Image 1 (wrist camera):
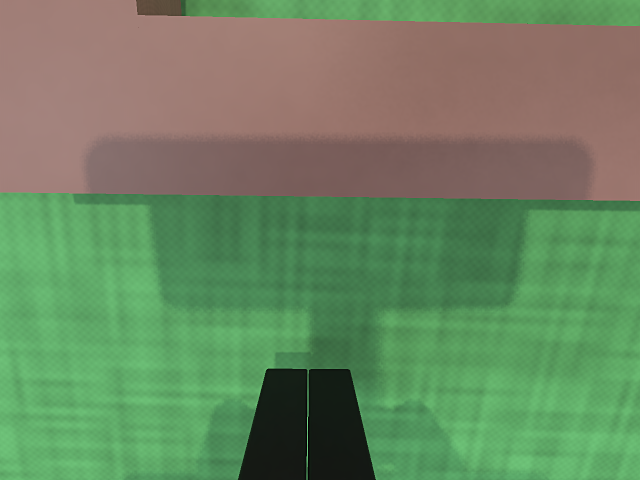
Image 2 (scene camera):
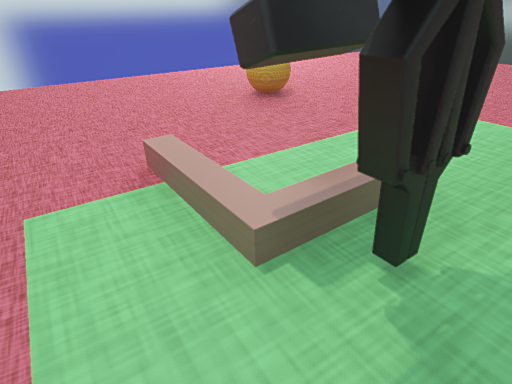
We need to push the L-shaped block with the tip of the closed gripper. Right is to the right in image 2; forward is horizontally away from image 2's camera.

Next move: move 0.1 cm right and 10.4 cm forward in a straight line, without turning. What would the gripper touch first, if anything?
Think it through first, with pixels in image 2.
Path of the gripper's tip: [394, 252] to [344, 162]
Height above the table: 1.3 cm to 1.3 cm
After 4.4 cm, a finger hits the L-shaped block at [357, 199].
Answer: The L-shaped block
